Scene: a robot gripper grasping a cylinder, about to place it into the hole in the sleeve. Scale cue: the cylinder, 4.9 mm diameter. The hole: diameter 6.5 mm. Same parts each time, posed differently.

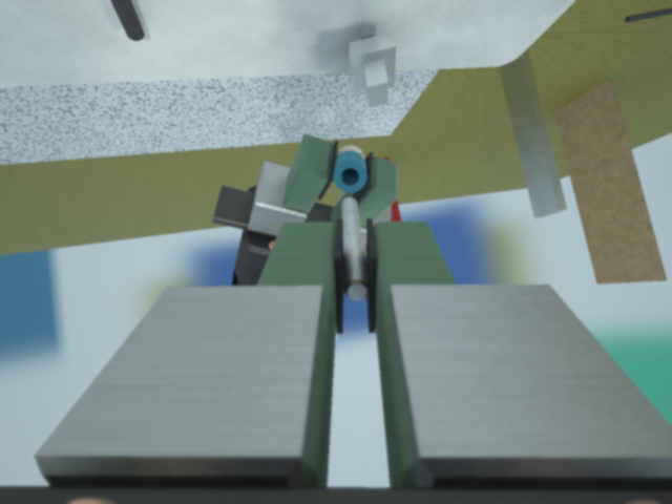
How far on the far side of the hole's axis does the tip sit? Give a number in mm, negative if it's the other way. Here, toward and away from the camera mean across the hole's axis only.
3
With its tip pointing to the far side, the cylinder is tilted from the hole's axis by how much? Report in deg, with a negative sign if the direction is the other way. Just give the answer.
1
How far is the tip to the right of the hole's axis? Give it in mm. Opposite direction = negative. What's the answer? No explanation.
0
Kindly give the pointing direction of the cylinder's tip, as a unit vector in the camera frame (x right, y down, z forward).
[-0.03, -0.47, 0.88]

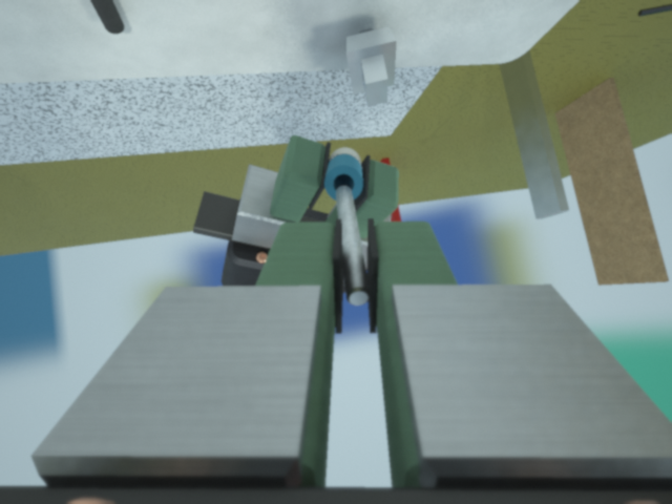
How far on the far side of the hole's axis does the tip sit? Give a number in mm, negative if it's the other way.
2
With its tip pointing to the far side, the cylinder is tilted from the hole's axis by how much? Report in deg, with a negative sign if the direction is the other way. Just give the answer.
-6
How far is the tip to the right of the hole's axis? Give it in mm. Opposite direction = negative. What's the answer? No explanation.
0
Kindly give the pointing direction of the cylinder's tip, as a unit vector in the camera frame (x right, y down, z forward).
[-0.07, -0.57, 0.82]
